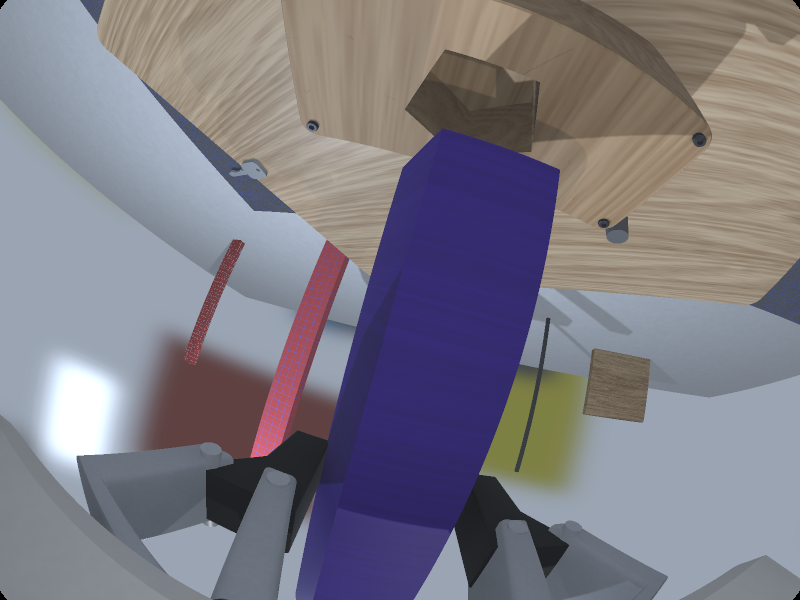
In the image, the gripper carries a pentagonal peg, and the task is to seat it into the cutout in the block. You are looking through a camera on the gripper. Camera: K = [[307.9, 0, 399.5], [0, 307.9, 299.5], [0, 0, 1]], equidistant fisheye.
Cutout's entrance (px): [475, 112]
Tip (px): [482, 179]
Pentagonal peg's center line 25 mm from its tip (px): [458, 278]
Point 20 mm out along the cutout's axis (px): [465, 155]
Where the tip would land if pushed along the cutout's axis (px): [492, 120]
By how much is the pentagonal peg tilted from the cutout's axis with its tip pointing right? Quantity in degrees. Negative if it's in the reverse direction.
1
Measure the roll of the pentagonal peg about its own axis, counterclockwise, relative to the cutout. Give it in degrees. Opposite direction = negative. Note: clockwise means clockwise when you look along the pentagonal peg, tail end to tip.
1
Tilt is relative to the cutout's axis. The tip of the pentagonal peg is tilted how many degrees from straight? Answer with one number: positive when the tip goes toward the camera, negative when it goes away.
+18°
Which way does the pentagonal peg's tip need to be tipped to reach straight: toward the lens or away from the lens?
Away from the lens, by 18°.
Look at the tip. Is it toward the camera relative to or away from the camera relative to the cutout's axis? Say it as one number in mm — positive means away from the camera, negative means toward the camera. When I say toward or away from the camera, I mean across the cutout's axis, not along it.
2
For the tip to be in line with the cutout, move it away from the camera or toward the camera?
Toward
